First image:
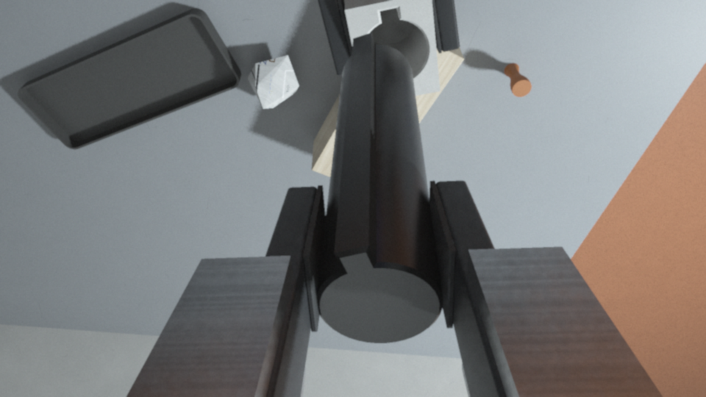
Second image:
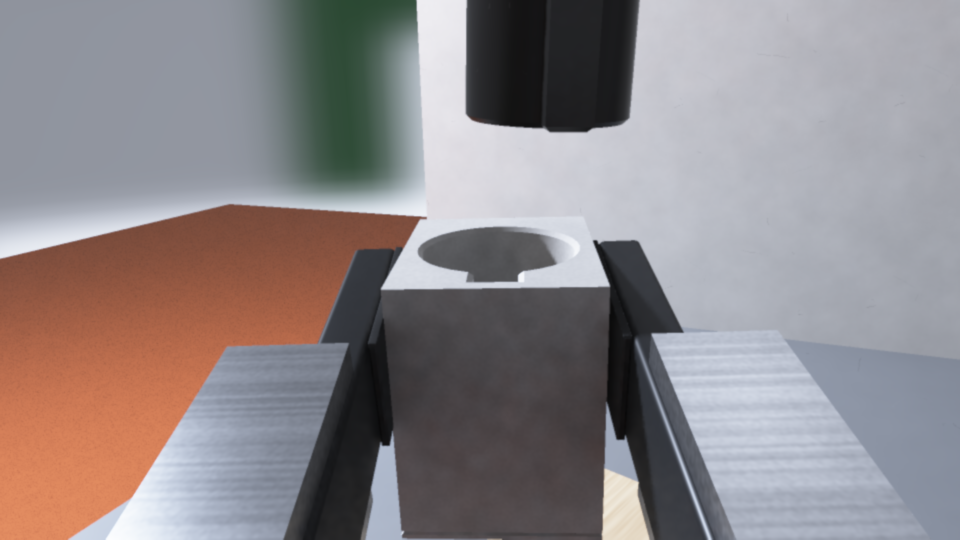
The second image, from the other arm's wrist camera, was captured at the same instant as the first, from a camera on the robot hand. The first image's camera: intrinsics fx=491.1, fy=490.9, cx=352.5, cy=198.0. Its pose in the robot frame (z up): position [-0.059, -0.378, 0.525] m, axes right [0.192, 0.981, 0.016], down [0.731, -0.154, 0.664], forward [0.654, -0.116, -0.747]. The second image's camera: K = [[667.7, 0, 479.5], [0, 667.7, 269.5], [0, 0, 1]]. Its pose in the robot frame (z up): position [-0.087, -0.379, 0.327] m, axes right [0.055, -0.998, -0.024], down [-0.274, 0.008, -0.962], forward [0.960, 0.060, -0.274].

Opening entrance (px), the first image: (395, 52)
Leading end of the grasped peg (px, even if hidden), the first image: (377, 77)
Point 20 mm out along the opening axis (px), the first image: (398, 69)
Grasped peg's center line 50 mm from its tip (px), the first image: (377, 136)
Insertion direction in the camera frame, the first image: [-0.01, -0.63, 0.78]
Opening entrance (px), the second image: (498, 247)
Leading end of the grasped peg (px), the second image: (546, 120)
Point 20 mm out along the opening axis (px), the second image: (495, 153)
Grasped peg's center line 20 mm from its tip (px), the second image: (551, 12)
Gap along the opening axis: 26.7 mm
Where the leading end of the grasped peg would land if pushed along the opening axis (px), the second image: (546, 247)
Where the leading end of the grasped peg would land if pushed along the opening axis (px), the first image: (374, 54)

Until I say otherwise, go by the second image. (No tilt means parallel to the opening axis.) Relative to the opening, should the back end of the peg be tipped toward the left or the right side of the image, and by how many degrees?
Toward the left side, 3 degrees

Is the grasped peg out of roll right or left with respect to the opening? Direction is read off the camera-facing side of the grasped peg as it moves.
Right

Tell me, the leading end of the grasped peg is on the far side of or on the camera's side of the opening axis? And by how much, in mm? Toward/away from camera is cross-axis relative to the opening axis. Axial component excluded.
Camera's side, 1.1 mm

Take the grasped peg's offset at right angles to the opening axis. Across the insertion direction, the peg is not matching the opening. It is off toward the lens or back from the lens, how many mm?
Toward the lens, 1.1 mm.

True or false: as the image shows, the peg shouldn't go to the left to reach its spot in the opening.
False

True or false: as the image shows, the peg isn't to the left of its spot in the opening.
True
